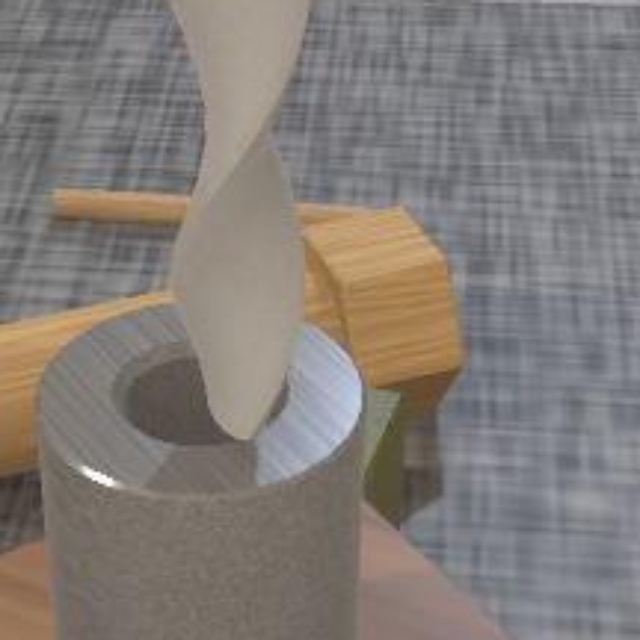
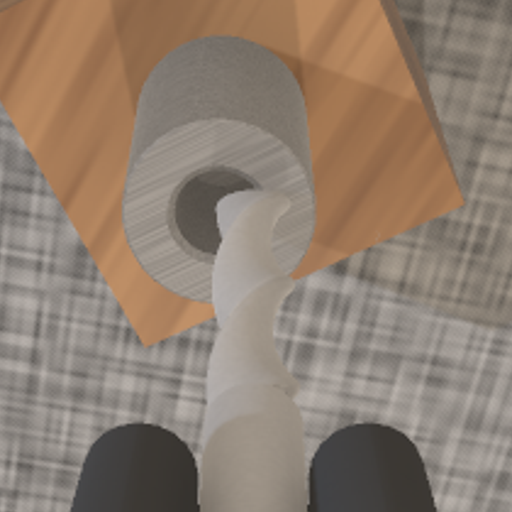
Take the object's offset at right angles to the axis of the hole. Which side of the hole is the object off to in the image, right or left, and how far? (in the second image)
Right, 5 mm
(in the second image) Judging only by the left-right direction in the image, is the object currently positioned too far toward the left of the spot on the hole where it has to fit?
No
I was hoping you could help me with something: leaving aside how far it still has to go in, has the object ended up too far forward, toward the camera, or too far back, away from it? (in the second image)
forward
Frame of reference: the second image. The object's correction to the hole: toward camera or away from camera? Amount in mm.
Away from camera, 3 mm.
